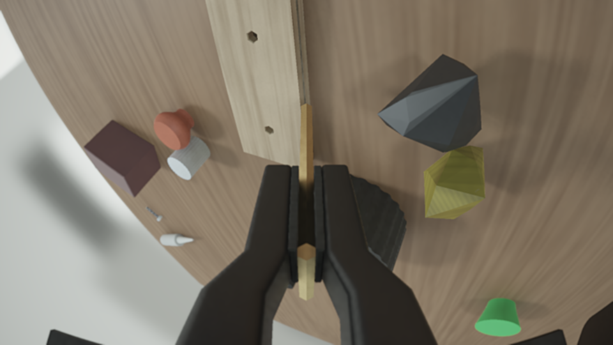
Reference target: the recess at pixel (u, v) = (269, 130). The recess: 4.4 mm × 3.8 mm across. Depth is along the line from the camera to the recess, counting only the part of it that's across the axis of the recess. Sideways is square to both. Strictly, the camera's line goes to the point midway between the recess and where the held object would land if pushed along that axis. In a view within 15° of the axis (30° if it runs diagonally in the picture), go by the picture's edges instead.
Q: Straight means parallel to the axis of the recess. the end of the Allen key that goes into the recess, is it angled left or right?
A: left
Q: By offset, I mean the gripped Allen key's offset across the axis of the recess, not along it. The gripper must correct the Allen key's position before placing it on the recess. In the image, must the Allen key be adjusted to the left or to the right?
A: To the left
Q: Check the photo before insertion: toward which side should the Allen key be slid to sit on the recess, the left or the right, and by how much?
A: The left, 5.3 mm
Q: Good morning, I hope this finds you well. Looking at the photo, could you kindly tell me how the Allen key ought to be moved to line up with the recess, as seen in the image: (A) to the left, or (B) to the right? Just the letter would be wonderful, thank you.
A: A
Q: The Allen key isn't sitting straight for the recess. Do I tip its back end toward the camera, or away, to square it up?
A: Away
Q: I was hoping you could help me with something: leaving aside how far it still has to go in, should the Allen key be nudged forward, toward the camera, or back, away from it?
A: back
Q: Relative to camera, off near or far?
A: Near
